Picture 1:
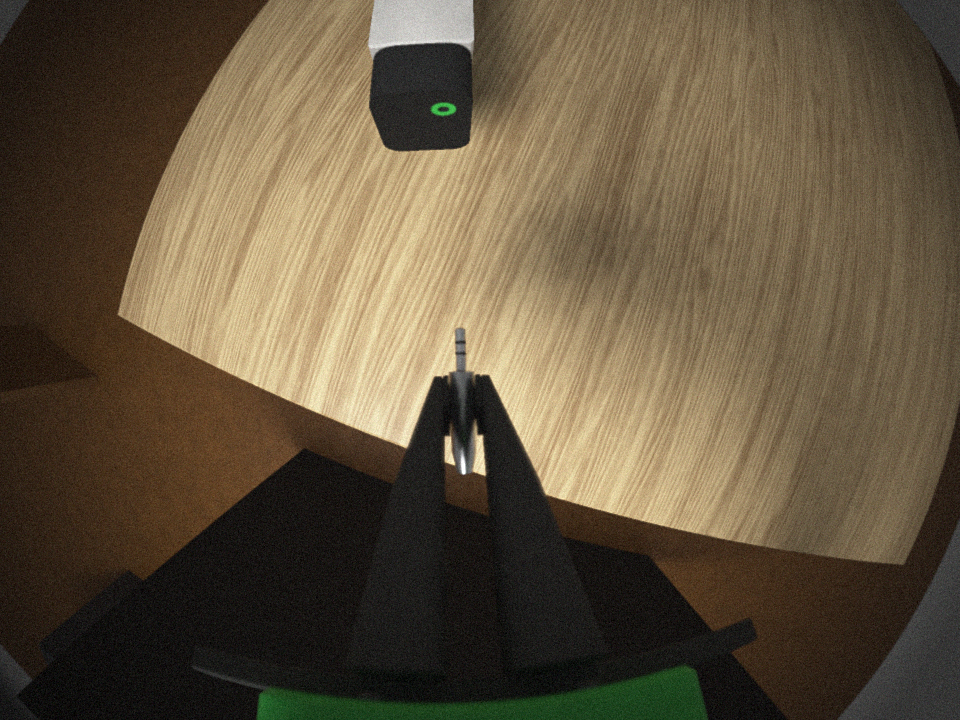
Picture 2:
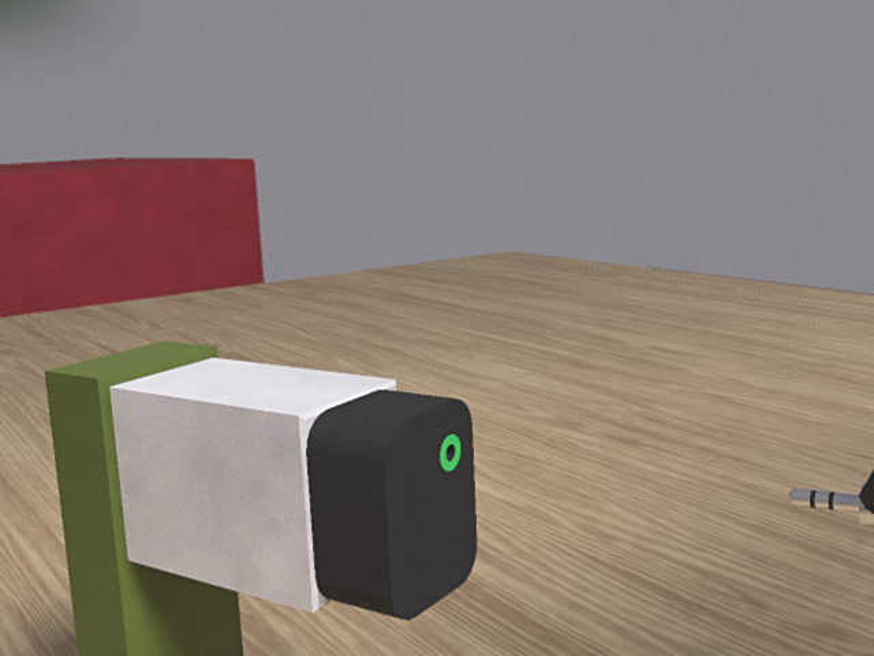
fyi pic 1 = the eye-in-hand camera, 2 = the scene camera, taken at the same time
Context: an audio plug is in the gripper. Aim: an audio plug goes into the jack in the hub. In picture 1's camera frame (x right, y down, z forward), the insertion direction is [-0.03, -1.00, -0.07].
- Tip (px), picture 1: [459, 327]
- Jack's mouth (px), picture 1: [443, 109]
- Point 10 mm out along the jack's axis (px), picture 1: [443, 132]
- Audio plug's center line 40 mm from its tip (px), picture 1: [464, 450]
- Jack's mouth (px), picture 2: [450, 452]
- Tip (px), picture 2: [790, 496]
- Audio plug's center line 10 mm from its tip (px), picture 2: [842, 501]
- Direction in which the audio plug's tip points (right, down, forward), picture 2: [-0.82, -0.01, 0.57]
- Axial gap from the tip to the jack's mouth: 79.1 mm
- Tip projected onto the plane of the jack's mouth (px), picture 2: [460, 445]
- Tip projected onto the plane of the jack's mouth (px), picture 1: [455, 108]
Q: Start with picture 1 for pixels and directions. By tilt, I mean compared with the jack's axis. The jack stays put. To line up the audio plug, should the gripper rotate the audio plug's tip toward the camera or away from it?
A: Rotate the tip 3° toward the camera.
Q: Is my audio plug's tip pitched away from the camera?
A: Yes.
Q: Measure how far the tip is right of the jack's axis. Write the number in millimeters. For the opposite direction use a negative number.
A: 4.4
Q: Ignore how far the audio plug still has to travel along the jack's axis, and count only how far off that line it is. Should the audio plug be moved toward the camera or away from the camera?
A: away from the camera
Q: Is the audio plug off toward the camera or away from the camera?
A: toward the camera
